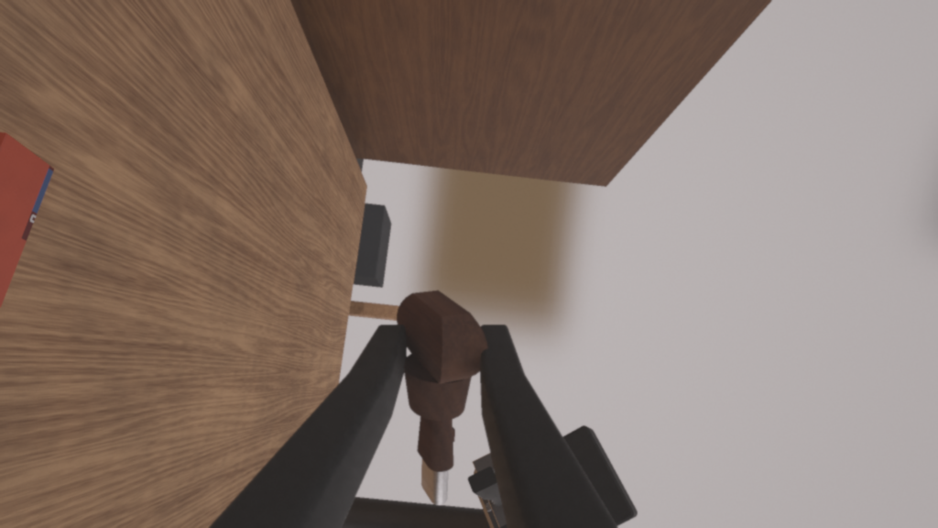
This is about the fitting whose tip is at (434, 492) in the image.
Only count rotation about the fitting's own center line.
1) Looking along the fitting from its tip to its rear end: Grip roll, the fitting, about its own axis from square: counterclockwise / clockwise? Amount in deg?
clockwise, 27 degrees
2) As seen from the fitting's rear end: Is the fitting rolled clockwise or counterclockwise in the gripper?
counterclockwise
